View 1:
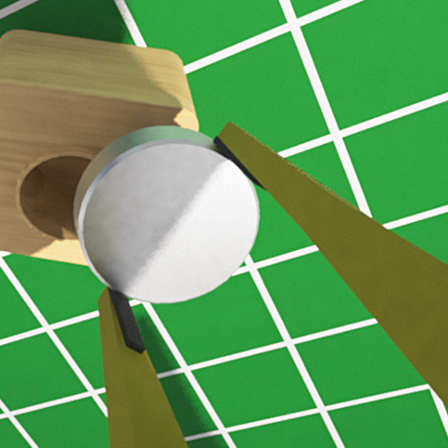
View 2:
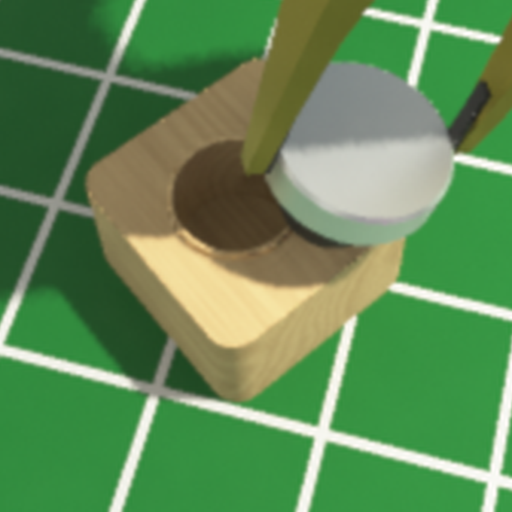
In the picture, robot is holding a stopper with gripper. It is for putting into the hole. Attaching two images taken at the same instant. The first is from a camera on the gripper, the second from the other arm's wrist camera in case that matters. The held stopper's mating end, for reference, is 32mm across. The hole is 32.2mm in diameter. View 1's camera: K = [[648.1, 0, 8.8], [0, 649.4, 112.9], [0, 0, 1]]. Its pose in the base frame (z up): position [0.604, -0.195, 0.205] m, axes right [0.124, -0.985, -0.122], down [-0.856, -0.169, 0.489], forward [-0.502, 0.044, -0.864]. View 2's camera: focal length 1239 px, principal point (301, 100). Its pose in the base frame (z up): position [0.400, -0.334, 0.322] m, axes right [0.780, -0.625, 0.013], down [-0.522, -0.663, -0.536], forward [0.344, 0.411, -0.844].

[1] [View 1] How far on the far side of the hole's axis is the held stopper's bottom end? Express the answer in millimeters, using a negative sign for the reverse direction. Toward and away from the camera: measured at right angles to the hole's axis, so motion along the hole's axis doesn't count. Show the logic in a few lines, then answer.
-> View 1: leading end at (141, 176), hole at (71, 199)
View 2: leading end at (326, 205), hole at (235, 194)
Let g be the gap along the axis, d the offset away from view 1's camera, and s the offset to the right in view 1
s ≈ 21.0 mm
In view 1 it looks -8.2 mm out along the axis: 0.6 g + 0.8 d - 0.07 s = -8.2
In view 2 it looks -4.6 mm out along the axis: 0.47 g - 0.63 d - 0.62 s = -4.6
Solving: g = 3.3 mm, d = -10.9 mm
Final answer: -10.9

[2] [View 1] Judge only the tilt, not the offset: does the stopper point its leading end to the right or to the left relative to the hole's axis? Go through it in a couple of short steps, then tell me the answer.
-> Leading end at (141, 176)
30 mm back along its center line: (168, 223)
If it were straight, that would be at (148, 245)
The difference has a component of 19.4 px to the right
At about 4.12 px/mm, that's 19.4 / 4.12 = 4.7 mm
Its tail end leans asin(4.7 / 30) = 9° that way, so its leading end points to the left
Final answer: Left

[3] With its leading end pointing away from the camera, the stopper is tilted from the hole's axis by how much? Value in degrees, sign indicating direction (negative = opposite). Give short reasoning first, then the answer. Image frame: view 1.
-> Leading end at (141, 176)
30 mm back along its center line: (168, 223)
If it were straight, that would be at (148, 245)
The difference has a component of 19.4 px nearer to the camera
At about 3.16 px/mm, that's 19.4 / 3.16 = 6.1 mm
Its tail end leans asin(6.1 / 30) = 12° that way, so its leading end points further from the camera
Final answer: 12
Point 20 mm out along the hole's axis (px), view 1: (68, 242)
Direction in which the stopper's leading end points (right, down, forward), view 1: [-0.02, -0.29, 0.96]
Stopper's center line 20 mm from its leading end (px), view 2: (350, 163)
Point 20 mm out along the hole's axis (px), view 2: (232, 154)
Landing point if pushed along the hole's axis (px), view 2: (326, 211)
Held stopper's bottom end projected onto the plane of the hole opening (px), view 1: (141, 170)
